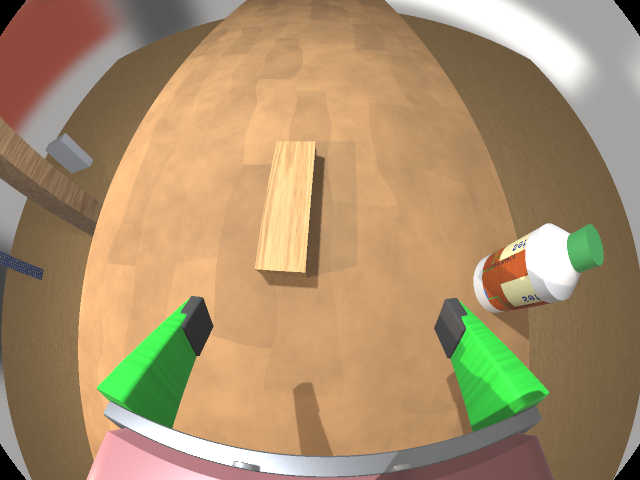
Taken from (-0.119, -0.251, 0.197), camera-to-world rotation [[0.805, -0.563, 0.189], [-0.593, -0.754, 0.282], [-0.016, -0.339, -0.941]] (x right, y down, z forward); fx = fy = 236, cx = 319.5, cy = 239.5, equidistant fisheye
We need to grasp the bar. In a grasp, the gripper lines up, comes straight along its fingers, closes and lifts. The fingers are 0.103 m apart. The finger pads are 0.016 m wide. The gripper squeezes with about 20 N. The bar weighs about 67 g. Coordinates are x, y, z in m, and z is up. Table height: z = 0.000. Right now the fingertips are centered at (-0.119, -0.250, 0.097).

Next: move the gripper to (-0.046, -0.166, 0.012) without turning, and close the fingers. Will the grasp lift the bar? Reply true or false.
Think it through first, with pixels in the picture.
Open fingertips: (276, 193) and (388, 194)
Their height above the table: 0.012 m
Way in: a finger hits the bar at (271, 209).
Answer: false
